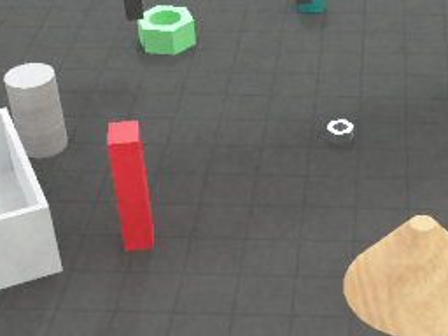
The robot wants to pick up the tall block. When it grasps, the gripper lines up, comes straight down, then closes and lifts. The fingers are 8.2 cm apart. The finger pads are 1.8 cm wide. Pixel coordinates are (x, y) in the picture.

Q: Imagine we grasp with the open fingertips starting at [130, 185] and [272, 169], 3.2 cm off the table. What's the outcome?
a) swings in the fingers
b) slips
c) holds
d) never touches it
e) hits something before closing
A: e
